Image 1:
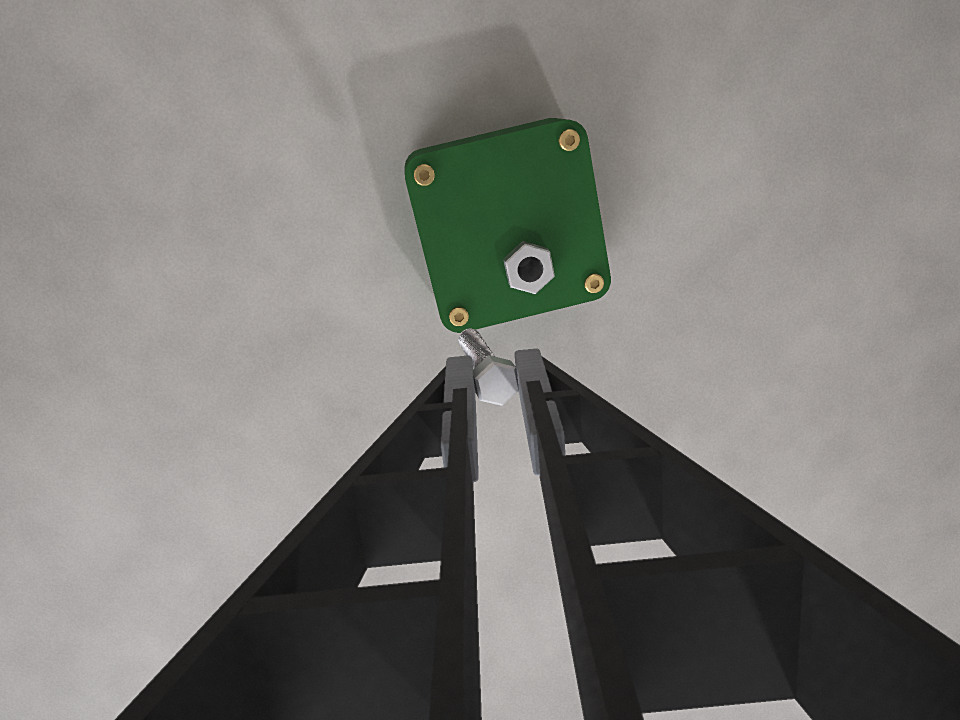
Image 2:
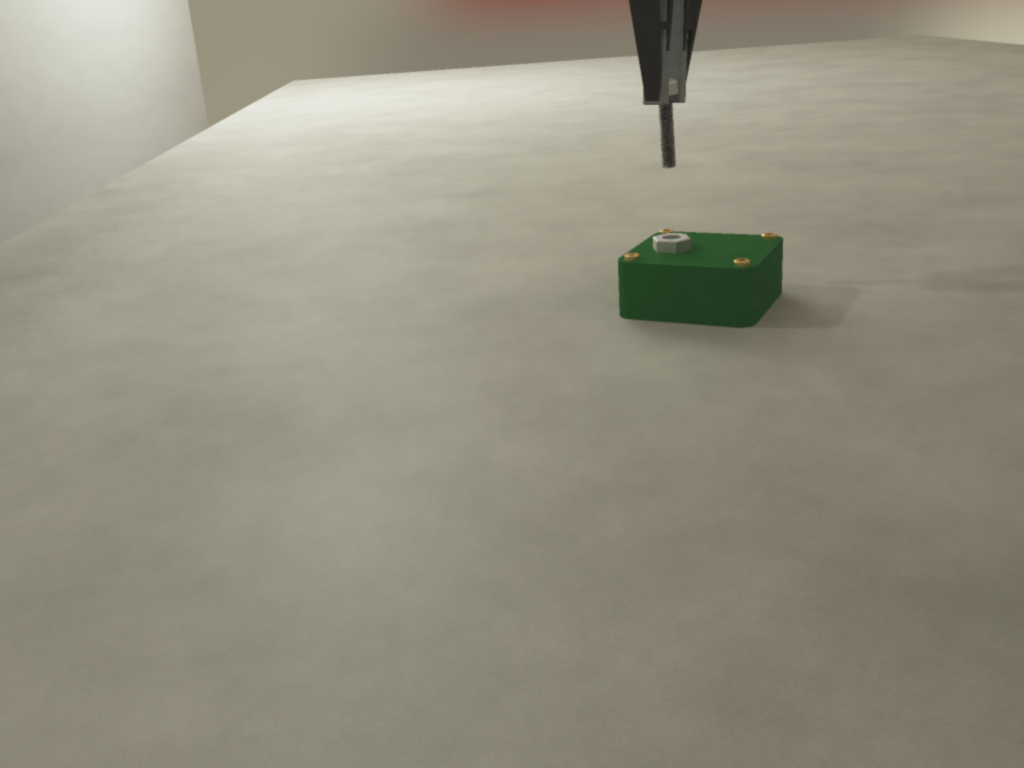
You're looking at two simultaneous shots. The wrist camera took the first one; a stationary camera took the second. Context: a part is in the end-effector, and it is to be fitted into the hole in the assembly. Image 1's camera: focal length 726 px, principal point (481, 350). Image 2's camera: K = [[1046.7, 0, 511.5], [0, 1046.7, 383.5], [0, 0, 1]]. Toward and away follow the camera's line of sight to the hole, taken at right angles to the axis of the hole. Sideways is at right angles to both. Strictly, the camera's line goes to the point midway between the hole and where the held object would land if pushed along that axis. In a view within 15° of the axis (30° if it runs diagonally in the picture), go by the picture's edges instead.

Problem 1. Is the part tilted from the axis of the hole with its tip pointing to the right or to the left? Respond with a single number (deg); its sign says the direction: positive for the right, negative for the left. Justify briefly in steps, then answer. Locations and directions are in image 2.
Tip at (668, 166)
20 mm back along its center line: (666, 116)
If it were straight, that would be at (668, 115)
The difference has a component of 2.2 px to the left
At about 2.58 px/mm, that's 2.2 / 2.58 = 0.9 mm
Its rear end leans asin(0.9 / 20) = 3° that way, so its tip points to the right
Answer: 3
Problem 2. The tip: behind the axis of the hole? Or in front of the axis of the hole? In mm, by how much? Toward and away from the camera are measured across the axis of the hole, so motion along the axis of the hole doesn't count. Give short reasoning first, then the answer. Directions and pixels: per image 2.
Image 2: tip at (668, 166), hole at (671, 237)
Image 1: tip at (469, 338), hole at (530, 269)
Let g be the gap along the axis, d the offset away from image 2's camera, and s the offset to the right in image 2
s ≈ -0.7 mm
In image 2 it looks 28.0 mm out along the axis: 0.97 g + 0.23 d = 28.0
In image 1 it looks -23.4 mm across the axis (right is positive): -0.99 d + 0.11 s = -23.4
Solving: g = 23.3 mm, d = 23.6 mm
Answer: Behind, 23.6 mm
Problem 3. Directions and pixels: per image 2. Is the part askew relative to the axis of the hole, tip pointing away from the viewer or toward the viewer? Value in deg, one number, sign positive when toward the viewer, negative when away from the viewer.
-5
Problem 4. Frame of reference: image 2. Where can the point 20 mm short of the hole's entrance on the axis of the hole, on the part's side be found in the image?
(671, 185)
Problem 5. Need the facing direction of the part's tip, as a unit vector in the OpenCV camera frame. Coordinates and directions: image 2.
[0.12, 0.90, 0.43]
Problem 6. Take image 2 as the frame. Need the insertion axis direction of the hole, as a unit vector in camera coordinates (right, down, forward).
[0.07, 0.93, 0.35]
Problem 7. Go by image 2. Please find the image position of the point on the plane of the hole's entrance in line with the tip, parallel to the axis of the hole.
(669, 224)
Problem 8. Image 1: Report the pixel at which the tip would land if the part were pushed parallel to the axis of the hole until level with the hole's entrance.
(462, 314)
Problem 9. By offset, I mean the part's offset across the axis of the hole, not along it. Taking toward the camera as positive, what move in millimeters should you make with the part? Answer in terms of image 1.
2.9 mm
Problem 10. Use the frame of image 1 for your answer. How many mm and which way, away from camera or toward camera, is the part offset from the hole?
2.9 mm away from the camera.
